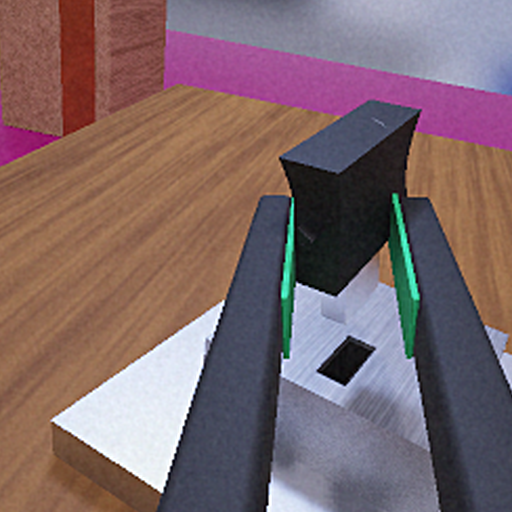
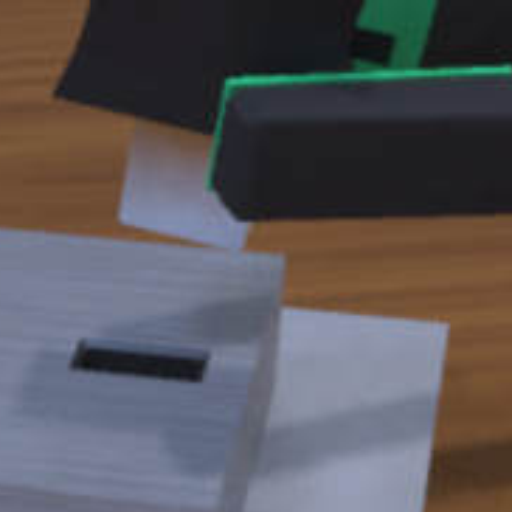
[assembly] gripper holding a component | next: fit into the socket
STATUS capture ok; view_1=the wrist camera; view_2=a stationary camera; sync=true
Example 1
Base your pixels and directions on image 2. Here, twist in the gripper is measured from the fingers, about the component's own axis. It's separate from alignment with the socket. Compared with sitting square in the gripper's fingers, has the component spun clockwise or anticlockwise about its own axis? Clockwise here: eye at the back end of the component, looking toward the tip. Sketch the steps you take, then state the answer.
Across its tip, its midline runs from (126, 210) to (242, 239)
Square in the fingers, that would run from (127, 228) to (240, 221)
So it's rolled about 30° clockwise
Answer: Clockwise
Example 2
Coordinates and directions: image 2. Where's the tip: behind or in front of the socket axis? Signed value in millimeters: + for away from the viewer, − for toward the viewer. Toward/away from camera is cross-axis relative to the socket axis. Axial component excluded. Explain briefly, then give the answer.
Image 2: tip at (184, 224), socket at (140, 359)
Image 1: tip at (350, 301), socket at (347, 359)
Let g be the gap along the axis, d the offset away from image 2's camera, and s the offset to the right in image 2
s ≈ 5.4 mm
In image 2 it looks 16.8 mm out along the axis: 0.86 g + 0.51 d - 0.01 s = 16.8
In image 1 it looks -2.0 mm across the axis (right is positive): 0.99 d - 0.17 s = -2.0
Solving: g = 20.2 mm, d = -1.1 mm
Answer: -1.1
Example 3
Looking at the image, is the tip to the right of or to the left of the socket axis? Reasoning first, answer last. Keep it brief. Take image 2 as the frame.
Tip at (184, 224), socket at (140, 359)
Gap along the axis ≈ 20.2 mm
Pushed straight in, it lands at (179, 364)
Its miss has a component of 39.3 px to the right
Scale that way ≈ 7.28 px/mm
Offset = 39.3 / 7.28 = 5.4 mm
Answer: Right
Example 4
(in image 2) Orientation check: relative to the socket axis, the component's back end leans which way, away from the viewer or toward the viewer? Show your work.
If it were straight, the component would be seen about 63° from end-on
It's seen about 58° from end-on
Its back end leans 63 - 58 = 5° toward the viewer, so its tip points away from the viewer
Answer: Toward
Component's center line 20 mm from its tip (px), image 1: (353, 228)
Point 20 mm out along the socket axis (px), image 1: (361, 293)
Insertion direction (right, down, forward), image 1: [-0.16, 0.90, 0.40]
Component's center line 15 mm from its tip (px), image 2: (205, 115)
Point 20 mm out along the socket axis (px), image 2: (142, 221)
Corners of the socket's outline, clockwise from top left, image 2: (86, 341), (204, 353), (196, 379), (75, 366)
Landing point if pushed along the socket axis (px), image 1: (336, 370)
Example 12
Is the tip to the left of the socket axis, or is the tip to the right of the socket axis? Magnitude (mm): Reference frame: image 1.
2.0 mm left
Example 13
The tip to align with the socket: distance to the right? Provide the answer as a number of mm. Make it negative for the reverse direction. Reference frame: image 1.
+2.0
